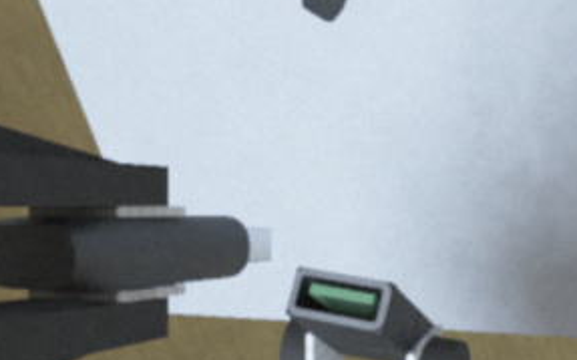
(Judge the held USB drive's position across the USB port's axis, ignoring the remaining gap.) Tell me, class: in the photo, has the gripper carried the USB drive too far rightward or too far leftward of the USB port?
It has carried it too far leftward.
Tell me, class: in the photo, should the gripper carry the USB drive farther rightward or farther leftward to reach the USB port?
It should carry it farther rightward.
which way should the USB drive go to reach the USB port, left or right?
right
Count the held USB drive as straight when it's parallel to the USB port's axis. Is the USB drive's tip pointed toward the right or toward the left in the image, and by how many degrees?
Toward the right, 6.4°
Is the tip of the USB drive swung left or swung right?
It's swung right.
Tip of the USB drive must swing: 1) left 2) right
1
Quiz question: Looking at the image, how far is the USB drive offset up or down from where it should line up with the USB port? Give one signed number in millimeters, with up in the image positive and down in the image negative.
+5.0 mm
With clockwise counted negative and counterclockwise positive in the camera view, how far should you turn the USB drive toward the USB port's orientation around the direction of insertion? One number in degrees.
-7.6°
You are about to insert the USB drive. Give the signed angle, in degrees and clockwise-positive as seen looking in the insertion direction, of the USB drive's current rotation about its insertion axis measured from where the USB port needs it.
-7.6°
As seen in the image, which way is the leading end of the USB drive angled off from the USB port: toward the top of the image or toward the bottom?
top
